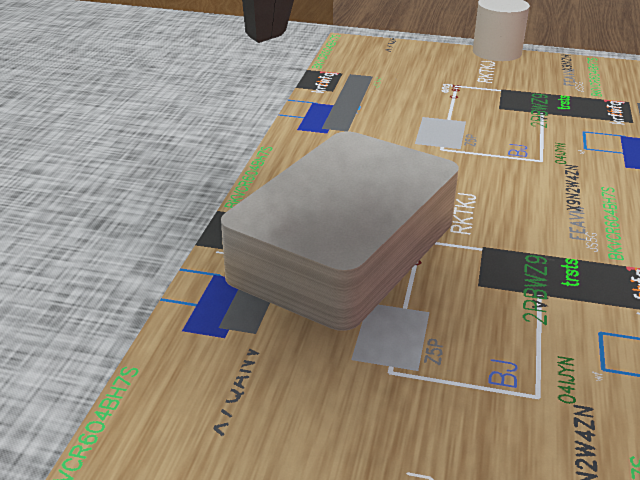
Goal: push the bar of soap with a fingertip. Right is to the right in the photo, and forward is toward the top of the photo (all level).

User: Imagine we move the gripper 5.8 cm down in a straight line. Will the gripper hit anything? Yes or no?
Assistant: No
